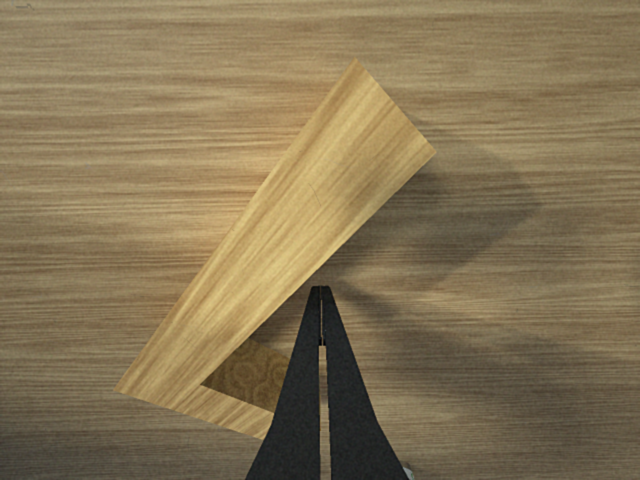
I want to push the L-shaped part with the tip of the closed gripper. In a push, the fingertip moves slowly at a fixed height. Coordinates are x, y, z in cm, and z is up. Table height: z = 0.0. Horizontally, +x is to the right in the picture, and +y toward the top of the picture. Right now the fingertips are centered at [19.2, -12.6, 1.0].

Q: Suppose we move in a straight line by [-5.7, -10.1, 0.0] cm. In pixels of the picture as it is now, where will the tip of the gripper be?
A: [234, 407]

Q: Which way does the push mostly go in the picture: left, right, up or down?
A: down

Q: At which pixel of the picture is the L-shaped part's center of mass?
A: [247, 321]

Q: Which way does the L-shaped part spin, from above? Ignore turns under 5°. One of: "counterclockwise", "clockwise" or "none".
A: clockwise
